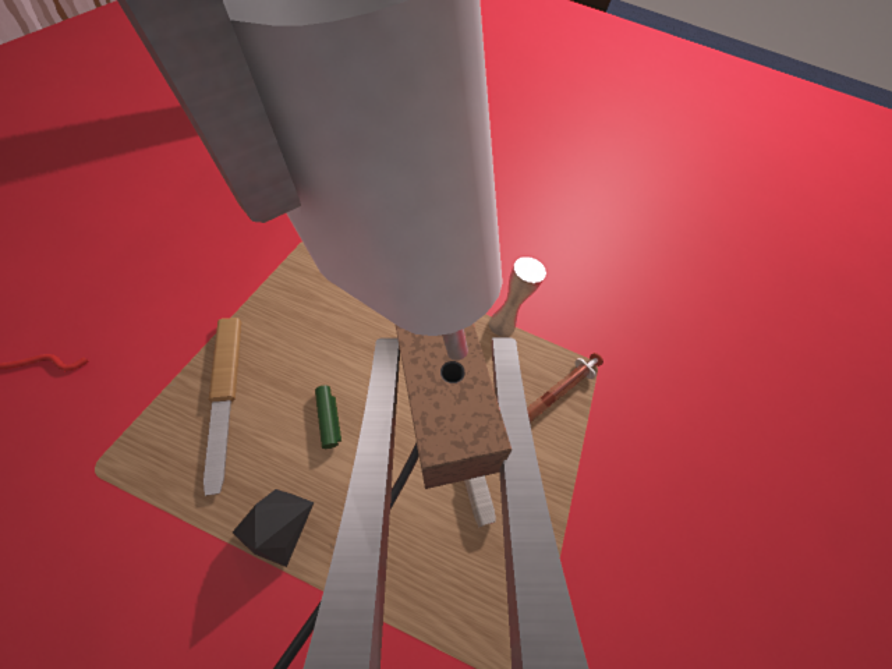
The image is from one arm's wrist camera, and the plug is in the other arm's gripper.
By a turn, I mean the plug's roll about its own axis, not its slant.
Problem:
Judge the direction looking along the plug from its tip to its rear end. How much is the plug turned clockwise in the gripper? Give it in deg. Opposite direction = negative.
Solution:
10.0
